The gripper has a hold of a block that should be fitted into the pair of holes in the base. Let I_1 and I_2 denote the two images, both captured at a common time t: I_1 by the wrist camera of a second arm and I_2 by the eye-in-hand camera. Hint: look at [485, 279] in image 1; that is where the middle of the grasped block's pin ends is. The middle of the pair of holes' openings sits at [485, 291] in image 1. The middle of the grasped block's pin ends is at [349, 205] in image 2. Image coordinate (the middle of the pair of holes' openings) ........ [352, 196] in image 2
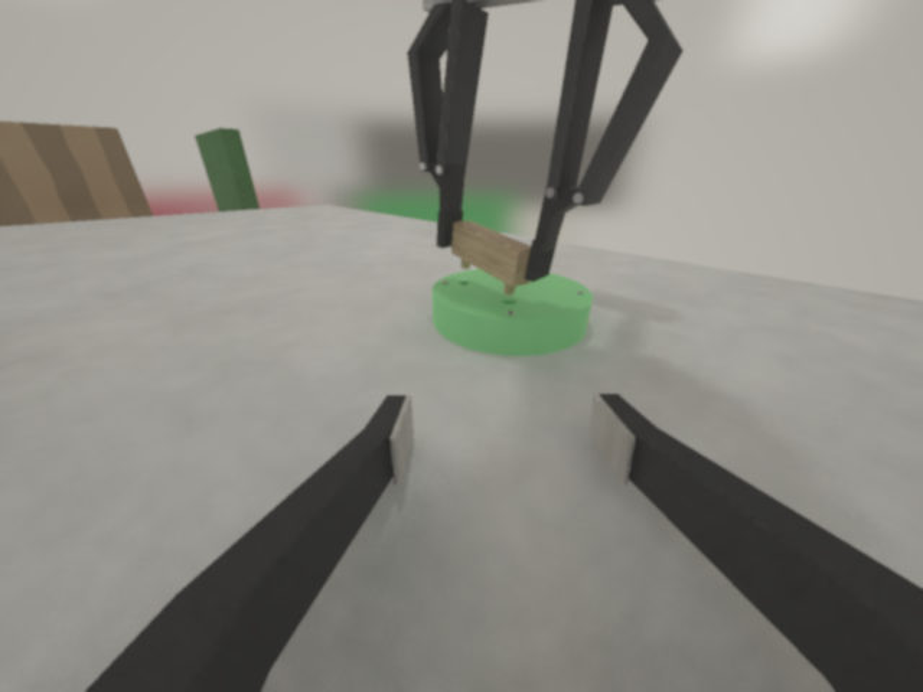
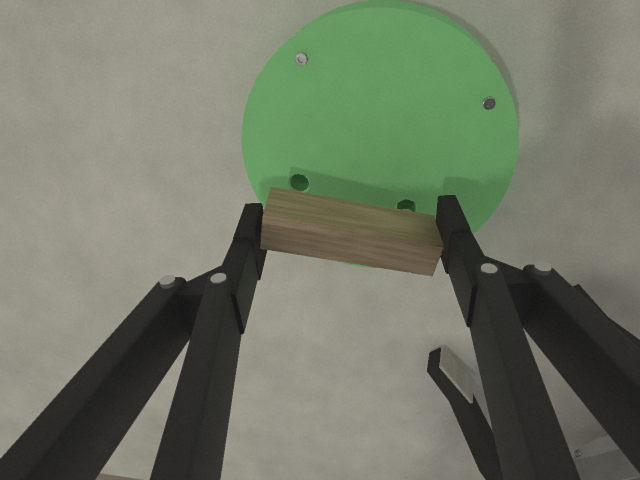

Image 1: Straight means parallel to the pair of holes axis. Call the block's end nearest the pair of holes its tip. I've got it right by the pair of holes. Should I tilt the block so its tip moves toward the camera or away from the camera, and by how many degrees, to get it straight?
Tip toward the camera, 4°
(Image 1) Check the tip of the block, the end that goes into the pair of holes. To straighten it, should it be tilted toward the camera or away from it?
Toward the camera
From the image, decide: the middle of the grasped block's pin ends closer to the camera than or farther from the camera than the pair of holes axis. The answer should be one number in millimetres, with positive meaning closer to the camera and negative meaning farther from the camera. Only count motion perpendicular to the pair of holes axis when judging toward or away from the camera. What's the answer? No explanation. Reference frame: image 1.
-0.3
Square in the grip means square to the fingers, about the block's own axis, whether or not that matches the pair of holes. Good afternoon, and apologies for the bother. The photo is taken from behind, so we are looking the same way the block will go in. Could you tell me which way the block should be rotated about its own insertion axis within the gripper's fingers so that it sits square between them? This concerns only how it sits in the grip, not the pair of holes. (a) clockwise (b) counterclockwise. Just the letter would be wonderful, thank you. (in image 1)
b
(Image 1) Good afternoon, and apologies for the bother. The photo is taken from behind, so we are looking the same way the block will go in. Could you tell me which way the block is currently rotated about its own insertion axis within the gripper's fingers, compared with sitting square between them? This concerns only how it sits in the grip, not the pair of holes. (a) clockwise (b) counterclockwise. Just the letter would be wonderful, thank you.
a
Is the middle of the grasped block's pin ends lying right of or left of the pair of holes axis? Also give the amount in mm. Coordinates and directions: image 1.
Left, 0.2 mm
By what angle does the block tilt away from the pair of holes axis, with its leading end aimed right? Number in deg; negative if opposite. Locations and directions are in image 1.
-6
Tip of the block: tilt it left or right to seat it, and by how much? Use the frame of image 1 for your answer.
Right by 6°
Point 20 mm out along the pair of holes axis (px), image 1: [486, 262]
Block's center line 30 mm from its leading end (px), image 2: [351, 246]
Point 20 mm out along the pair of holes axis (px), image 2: [347, 220]
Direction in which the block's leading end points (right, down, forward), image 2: [0.01, -0.56, 0.83]
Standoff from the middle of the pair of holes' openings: 8.4 mm
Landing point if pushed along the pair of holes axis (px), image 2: [351, 196]
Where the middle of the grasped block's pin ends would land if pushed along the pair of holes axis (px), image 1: [484, 291]
